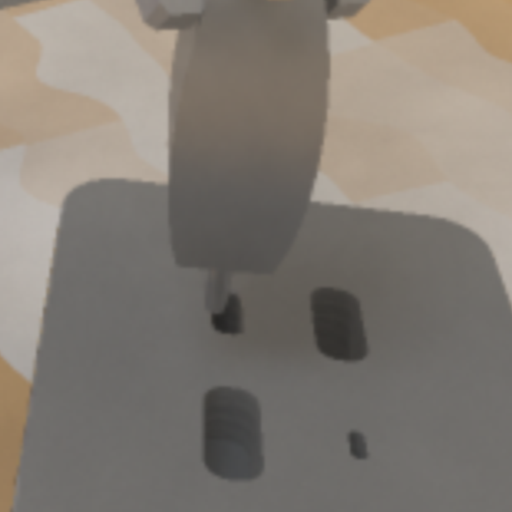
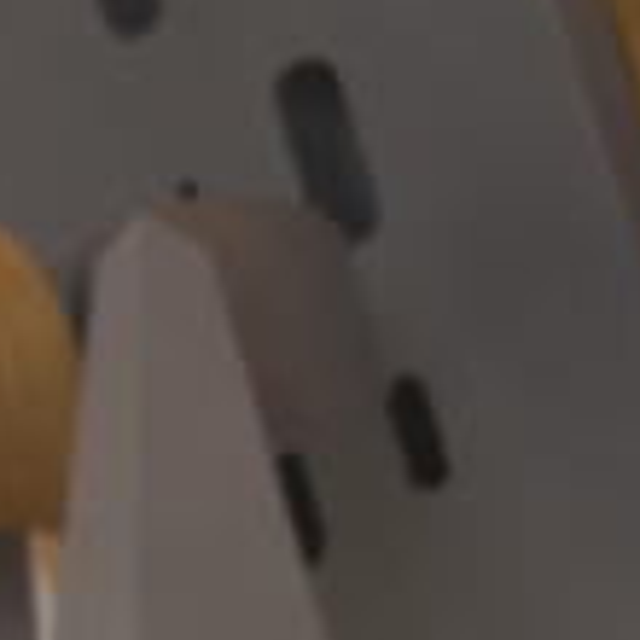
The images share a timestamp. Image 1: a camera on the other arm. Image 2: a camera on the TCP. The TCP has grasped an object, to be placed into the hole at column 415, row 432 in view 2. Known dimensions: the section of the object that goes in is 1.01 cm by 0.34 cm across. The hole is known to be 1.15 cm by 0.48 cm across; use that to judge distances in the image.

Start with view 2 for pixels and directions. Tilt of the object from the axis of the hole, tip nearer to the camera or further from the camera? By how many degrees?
Further, 1°
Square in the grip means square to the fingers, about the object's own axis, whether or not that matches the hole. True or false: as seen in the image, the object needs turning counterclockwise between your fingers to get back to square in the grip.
True
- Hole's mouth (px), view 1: [227, 310]
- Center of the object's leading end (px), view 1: [213, 297]
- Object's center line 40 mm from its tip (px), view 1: [252, 47]
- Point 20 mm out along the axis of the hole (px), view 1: [247, 200]
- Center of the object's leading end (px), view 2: [361, 321]
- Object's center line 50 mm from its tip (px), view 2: [34, 376]
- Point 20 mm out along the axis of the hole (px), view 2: [306, 463]
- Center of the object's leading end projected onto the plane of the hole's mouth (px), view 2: [412, 311]
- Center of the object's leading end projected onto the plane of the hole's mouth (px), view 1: [203, 351]
